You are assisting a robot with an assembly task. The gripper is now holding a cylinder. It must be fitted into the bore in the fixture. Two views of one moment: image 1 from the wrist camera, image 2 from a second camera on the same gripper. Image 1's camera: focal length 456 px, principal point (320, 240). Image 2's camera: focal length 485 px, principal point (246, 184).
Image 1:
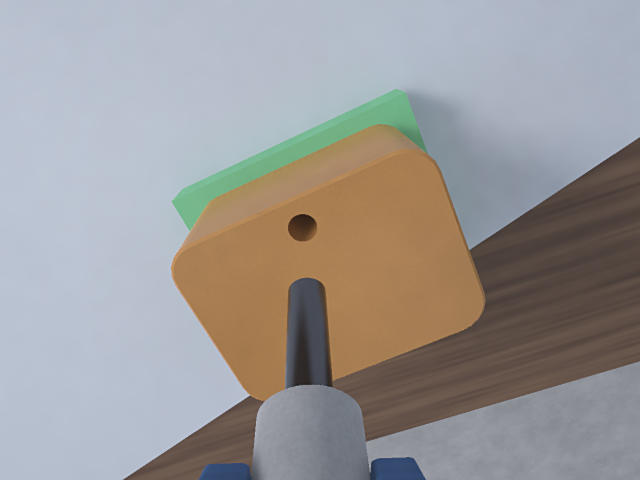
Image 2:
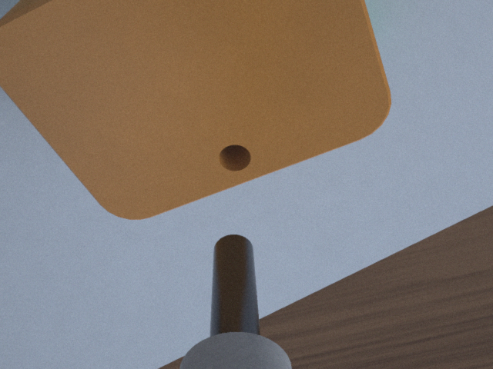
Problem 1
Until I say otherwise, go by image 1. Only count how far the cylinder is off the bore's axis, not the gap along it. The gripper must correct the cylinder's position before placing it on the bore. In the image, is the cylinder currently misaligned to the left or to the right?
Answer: To the right
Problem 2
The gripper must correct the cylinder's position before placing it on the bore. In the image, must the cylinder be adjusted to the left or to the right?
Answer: To the left
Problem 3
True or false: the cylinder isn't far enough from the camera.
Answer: False
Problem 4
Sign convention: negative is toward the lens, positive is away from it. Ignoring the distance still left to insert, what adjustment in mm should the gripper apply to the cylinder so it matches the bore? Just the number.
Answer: -2
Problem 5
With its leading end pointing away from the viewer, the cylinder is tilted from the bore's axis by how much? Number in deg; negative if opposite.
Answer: -11
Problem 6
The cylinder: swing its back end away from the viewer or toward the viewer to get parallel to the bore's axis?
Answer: Toward
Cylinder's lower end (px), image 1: (306, 292)
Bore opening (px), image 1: (302, 228)
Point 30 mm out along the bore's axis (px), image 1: (302, 270)
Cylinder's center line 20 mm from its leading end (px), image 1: (308, 356)
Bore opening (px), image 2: (234, 158)
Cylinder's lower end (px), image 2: (233, 250)
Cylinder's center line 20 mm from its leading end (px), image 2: (234, 312)
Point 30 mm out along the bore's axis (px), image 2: (237, 229)
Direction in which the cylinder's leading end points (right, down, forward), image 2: [-0.03, -0.46, 0.89]
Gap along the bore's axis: 39 mm
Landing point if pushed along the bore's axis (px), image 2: (231, 153)
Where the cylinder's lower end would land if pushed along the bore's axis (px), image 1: (305, 232)
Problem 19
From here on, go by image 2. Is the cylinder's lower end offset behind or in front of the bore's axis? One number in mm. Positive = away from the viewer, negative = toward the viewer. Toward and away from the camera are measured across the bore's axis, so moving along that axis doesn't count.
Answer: -2
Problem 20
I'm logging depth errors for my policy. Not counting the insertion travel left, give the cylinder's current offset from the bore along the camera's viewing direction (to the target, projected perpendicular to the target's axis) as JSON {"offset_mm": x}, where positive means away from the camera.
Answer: {"offset_mm": -2}
